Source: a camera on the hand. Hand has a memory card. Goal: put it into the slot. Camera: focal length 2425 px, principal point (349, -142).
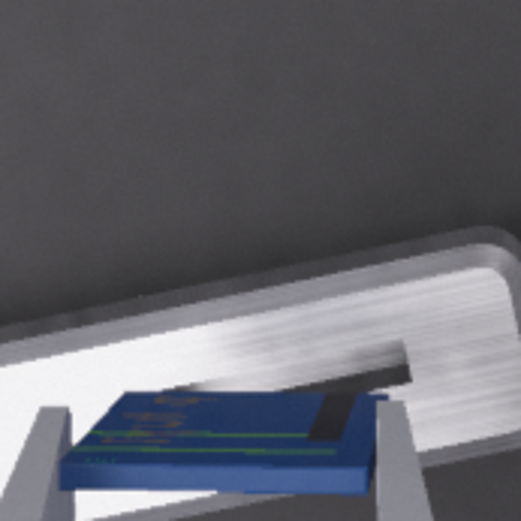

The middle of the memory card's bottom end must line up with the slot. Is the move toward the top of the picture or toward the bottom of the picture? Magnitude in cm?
Down, 0.10 cm
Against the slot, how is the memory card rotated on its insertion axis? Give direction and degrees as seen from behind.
Clockwise 12°
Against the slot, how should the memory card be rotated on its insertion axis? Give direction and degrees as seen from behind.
Anticlockwise 12°
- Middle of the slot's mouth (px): (274, 388)
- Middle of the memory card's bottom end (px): (256, 403)
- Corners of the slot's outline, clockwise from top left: (136, 394), (403, 338), (412, 382), (145, 438)
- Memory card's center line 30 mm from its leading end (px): (214, 473)
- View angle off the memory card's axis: 12 deg
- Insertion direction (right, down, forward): [0.07, 0.04, 1.00]
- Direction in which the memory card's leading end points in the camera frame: [0.07, 0.04, 1.00]
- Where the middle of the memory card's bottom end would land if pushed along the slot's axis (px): (271, 378)
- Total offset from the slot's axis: 0.10 cm
